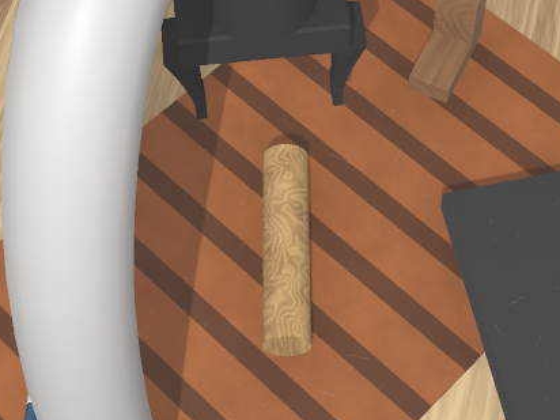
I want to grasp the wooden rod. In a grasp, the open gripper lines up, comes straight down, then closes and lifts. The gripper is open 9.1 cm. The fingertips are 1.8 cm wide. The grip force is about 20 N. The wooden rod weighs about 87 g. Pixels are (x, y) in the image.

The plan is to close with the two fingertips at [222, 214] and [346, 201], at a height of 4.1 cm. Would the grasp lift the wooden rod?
No.
